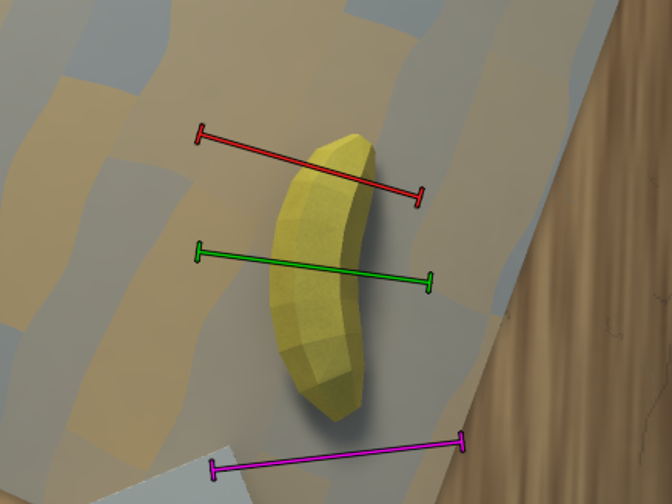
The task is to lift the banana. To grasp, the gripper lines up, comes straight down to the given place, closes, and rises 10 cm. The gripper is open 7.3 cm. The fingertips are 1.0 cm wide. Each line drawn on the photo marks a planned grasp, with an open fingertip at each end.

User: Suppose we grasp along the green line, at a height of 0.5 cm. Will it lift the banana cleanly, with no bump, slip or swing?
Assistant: Yes
